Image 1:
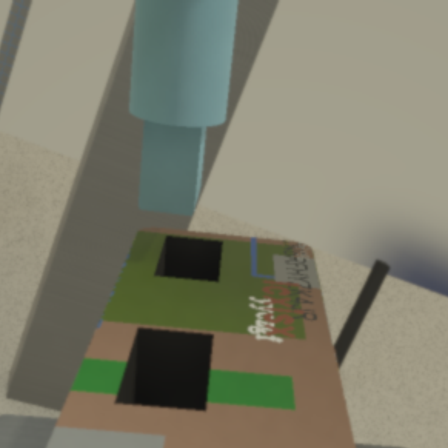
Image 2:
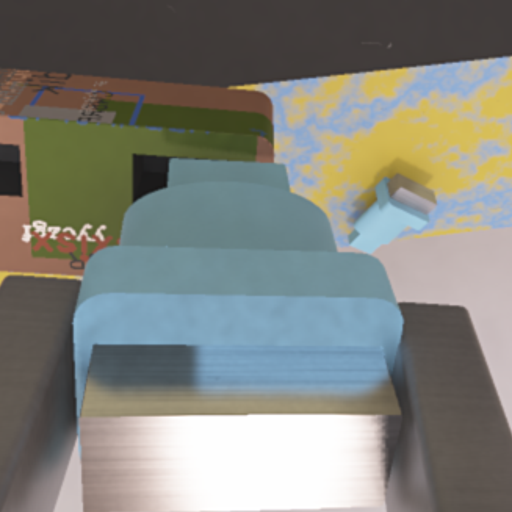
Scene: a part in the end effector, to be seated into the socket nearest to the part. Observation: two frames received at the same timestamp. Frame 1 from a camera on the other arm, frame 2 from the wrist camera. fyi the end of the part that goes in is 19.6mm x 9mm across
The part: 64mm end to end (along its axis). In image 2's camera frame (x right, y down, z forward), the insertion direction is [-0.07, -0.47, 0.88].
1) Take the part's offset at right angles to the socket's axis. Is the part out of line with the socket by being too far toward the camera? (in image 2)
Yes
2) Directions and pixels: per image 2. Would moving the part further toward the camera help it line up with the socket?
No
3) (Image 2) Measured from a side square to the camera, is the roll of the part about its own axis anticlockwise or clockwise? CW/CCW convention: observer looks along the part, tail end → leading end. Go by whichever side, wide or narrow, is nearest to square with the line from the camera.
clockwise
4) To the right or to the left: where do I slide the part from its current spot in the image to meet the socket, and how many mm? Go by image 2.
To the left, 6 mm
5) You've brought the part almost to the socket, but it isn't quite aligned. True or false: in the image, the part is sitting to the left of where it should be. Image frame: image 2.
False
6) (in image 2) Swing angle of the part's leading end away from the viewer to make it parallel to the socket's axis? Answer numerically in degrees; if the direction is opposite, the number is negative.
1
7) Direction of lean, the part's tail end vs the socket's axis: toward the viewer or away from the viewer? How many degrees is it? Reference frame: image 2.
1 degree away
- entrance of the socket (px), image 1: [190, 257]
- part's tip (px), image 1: [171, 201]
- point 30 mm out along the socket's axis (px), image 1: [203, 70]
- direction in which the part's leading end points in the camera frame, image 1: [-0.13, 0.91, 0.39]
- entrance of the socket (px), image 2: [190, 183]
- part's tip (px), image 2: [226, 182]
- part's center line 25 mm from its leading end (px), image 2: [230, 261]
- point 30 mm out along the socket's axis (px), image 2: [174, 271]
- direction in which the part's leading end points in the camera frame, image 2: [-0.13, -0.49, 0.86]
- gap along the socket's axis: 7 mm
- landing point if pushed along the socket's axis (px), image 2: [228, 165]
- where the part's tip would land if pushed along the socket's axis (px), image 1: [168, 242]
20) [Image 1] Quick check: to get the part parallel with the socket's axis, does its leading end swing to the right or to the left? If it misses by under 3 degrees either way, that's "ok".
ok
